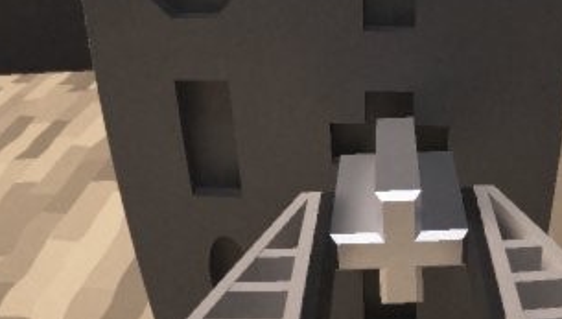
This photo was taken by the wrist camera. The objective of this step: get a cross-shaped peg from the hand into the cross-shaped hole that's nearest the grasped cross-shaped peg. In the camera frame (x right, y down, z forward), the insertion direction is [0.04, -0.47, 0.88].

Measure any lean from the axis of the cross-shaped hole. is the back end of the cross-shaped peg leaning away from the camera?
no

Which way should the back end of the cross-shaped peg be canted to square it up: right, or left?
It should be canted left.

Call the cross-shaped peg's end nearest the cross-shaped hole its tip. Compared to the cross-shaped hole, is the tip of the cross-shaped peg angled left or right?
Left.
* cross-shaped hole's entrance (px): [389, 146]
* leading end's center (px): [396, 166]
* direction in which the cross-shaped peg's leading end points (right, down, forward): [-0.03, -0.44, 0.90]
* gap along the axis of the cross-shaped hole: 8.1 mm
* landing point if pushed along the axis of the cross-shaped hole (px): [398, 148]
